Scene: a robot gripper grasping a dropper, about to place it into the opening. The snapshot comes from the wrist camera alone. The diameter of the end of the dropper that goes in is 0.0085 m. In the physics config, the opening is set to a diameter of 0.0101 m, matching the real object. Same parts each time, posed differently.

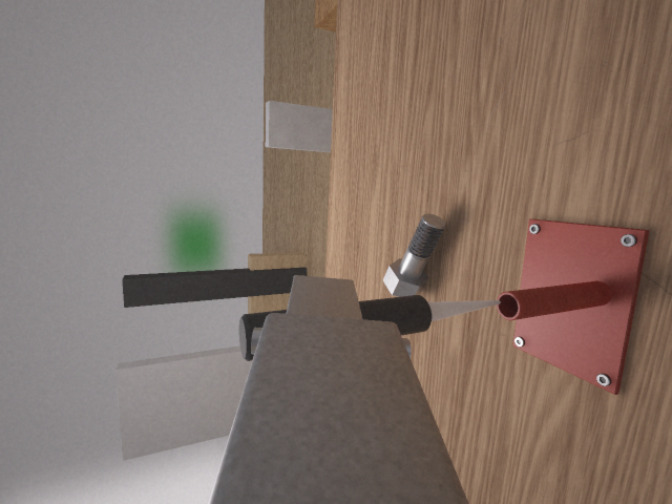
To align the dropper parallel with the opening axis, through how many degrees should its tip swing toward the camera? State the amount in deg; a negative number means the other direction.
0.4
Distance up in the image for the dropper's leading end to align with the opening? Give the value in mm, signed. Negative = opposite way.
-2
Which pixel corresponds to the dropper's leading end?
(498, 302)
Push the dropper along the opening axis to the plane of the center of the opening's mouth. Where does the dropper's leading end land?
(500, 302)

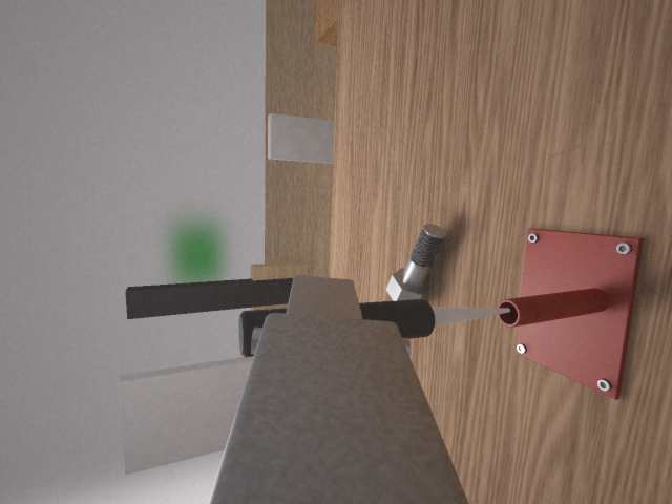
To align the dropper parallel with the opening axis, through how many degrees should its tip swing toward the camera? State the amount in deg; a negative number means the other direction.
-2.4
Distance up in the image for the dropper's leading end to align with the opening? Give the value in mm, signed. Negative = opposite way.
-1
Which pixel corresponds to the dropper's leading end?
(508, 310)
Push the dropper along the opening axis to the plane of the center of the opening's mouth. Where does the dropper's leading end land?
(517, 308)

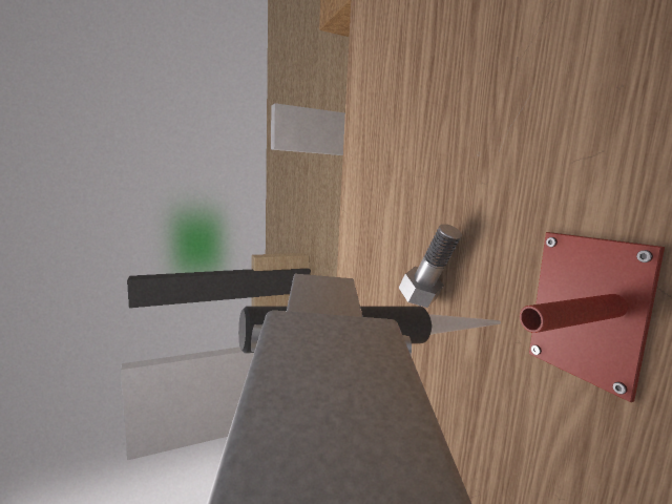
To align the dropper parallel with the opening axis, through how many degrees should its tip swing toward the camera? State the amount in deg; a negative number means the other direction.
2.1
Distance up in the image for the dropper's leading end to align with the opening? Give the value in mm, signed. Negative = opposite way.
-1
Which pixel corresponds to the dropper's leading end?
(499, 322)
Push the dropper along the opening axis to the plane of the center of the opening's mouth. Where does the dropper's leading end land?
(528, 317)

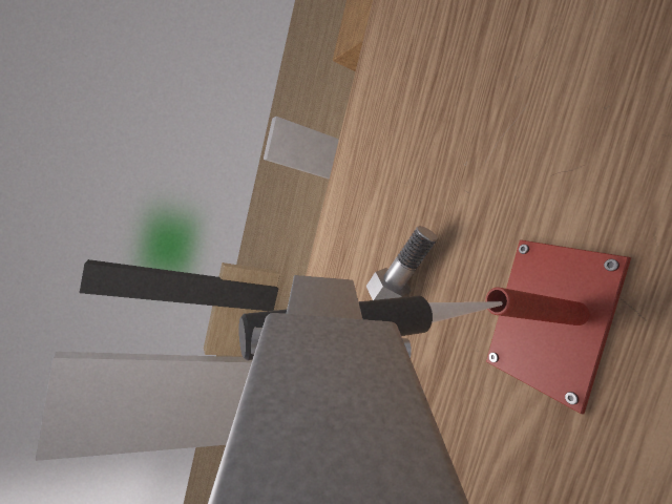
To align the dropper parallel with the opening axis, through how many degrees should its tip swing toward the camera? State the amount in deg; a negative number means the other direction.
-4.2
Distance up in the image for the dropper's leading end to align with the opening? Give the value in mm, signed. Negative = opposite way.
1
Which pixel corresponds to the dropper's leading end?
(500, 303)
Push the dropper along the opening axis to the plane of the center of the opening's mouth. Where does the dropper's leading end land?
(501, 303)

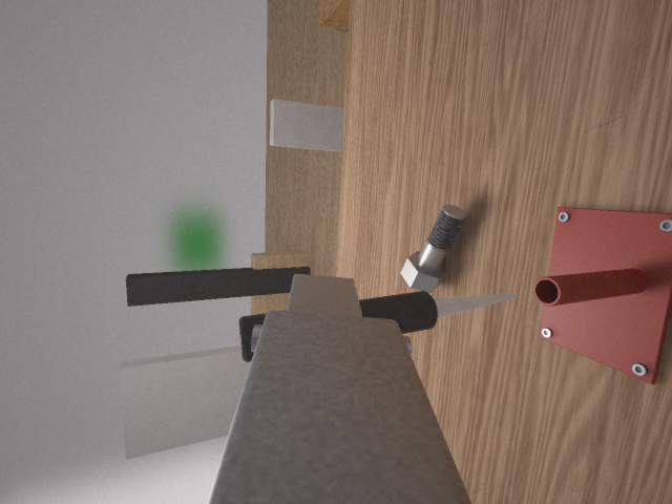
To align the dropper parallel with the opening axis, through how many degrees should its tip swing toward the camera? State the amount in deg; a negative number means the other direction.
-6.5
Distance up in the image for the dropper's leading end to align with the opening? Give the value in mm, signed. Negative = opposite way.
0
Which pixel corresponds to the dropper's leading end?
(516, 295)
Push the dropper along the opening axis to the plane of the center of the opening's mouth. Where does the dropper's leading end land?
(538, 292)
